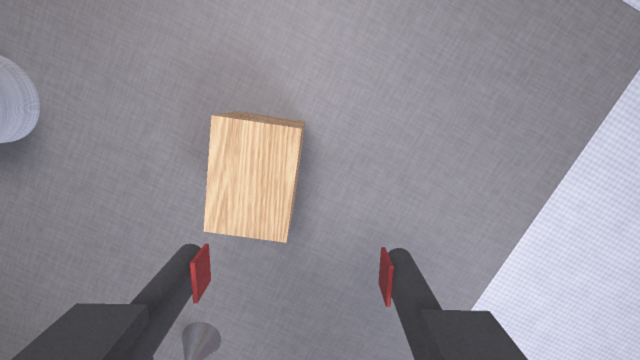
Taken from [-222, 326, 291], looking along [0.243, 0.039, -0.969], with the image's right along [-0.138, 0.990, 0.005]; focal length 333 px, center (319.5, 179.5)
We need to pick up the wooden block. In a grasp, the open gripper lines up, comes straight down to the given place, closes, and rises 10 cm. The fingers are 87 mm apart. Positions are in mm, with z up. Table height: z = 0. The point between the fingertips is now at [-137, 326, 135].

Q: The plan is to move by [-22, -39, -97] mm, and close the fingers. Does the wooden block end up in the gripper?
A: Yes.

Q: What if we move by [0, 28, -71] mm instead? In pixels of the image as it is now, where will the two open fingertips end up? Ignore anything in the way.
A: [280, 219] and [400, 221]

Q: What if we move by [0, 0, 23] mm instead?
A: [194, 286] and [388, 290]
